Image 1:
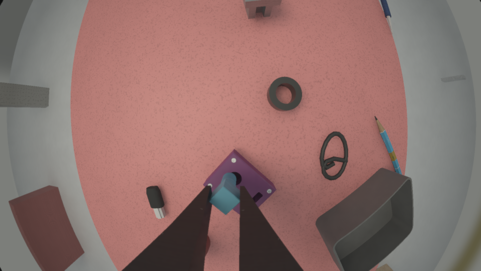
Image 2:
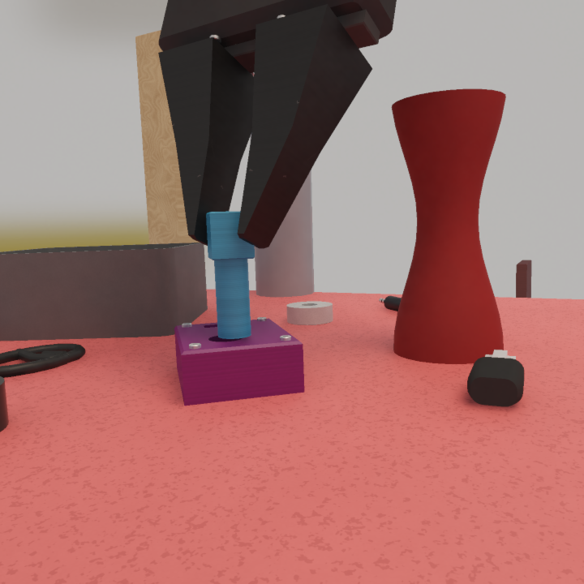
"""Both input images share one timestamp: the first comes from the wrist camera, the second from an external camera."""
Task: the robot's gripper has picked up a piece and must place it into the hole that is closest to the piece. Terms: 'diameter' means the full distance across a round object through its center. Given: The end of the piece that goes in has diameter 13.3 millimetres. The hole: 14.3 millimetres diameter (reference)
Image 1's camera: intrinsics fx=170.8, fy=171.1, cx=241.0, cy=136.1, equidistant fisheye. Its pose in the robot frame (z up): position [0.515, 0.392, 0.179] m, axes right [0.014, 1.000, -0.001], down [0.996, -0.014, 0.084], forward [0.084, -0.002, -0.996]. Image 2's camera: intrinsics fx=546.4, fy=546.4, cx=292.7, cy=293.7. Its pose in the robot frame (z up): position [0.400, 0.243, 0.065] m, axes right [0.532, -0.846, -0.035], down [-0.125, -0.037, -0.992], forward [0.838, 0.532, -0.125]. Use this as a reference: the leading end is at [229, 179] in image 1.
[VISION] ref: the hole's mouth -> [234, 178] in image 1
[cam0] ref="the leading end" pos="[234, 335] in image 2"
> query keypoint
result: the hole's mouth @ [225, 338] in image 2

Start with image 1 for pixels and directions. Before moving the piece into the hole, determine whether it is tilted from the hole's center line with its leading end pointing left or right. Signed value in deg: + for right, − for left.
0
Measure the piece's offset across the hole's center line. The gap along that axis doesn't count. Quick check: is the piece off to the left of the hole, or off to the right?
It's off to the left.
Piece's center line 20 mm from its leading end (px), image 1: [227, 186]
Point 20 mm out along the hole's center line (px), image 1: [233, 186]
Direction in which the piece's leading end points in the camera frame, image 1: [0.00, -0.08, 1.00]
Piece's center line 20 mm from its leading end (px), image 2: [232, 286]
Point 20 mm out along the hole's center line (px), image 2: [223, 289]
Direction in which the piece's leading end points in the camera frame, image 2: [0.04, 0.99, 0.13]
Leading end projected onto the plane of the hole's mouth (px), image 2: [234, 339]
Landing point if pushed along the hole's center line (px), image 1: [229, 178]
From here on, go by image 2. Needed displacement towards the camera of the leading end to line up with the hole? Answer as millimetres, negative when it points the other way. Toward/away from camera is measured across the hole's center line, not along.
-3.3
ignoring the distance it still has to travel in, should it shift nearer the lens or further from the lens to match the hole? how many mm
further from the lens, 3.3 mm
